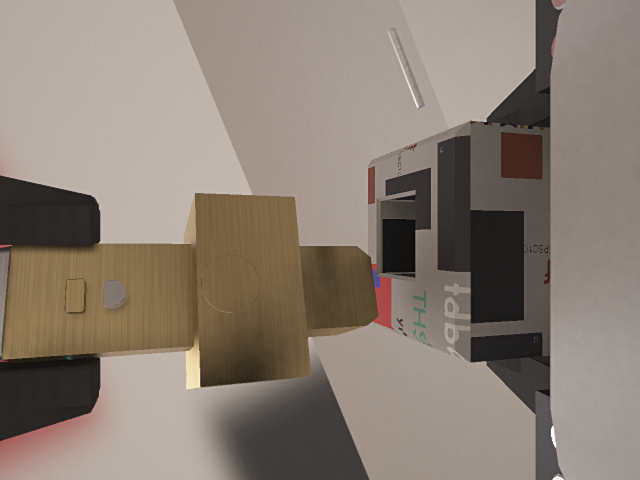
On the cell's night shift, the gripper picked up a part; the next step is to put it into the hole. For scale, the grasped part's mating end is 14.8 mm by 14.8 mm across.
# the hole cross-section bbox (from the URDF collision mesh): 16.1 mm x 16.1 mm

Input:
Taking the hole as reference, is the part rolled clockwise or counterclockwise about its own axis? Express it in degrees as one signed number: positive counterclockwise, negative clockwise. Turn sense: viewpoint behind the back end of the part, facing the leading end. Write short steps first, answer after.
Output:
Across its leading end, its midline runs from [358, 264] to [365, 320]
Matched to the hole, that would run from [362, 263] to [361, 320]
So it's rolled about 17° counterclockwise
=> 17

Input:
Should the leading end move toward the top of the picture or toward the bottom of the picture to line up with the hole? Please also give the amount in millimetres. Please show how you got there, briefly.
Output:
Leading end at [362, 292], hole at [394, 236]
Gap along the axis ≈ 7.8 mm
Pushed straight in, it lands at [397, 291]
Its miss has a component of 54.5 px toward the bottom of the picture
Scale that way ≈ 4.87 px/mm
Offset = 54.5 / 4.87 = 11.2 mm
=> up, 11.2 mm

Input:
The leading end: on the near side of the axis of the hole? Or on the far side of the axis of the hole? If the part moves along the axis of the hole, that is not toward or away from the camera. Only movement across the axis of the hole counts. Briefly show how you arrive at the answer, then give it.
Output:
Leading end at [362, 292], hole at [394, 236]
Gap along the axis ≈ 7.8 mm
Pushed straight in, it lands at [397, 291]
Its miss has a component of 2.0 px to the near side
Scale that way ≈ 2.24 px/mm
Offset = 2.0 / 2.24 = 0.9 mm
=> near side

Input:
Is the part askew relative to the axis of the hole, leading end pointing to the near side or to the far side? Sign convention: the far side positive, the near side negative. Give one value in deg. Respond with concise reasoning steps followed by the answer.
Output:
If it were straight, the part would be seen about 67° from end-on
It's seen about 64° from end-on
Its back end leans 67 - 64 = 3° to the near side, so its leading end points to the far side
=> 3

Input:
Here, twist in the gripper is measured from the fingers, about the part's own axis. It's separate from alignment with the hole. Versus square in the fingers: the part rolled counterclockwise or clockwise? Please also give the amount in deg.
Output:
counterclockwise, 17°

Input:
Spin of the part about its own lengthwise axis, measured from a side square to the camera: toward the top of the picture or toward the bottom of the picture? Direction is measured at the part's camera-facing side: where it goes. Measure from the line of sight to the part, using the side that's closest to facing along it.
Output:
up
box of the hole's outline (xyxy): [377, 194, 413, 278]
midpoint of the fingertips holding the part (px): [97, 302]
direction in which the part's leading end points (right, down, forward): [0.94, 0.00, 0.35]
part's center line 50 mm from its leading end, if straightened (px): [85, 301]
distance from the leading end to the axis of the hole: 11.2 mm
